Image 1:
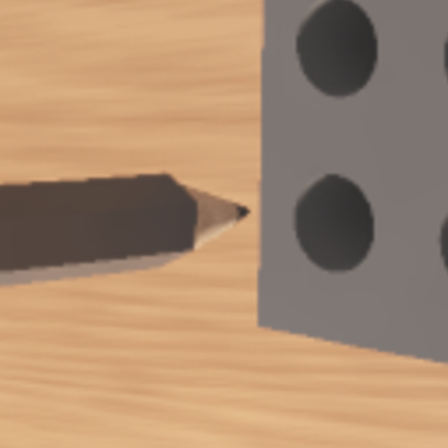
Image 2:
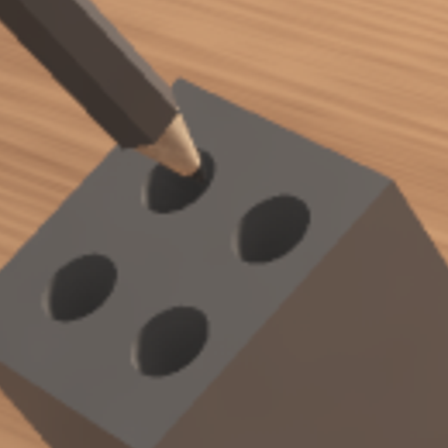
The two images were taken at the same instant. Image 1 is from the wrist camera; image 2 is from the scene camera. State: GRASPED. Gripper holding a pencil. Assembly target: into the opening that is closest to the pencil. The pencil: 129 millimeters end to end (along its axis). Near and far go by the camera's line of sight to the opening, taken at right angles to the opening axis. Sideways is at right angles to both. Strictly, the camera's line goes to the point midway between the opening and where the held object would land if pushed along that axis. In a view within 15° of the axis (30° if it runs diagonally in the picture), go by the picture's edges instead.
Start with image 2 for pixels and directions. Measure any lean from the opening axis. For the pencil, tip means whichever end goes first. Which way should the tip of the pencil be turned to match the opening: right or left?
Left

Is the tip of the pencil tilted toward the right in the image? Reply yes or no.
yes

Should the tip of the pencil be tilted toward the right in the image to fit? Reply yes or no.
no

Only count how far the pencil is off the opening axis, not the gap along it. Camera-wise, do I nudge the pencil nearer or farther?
farther

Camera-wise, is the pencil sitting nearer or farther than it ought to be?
nearer

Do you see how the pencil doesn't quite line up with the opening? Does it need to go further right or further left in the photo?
It needs to go further right.
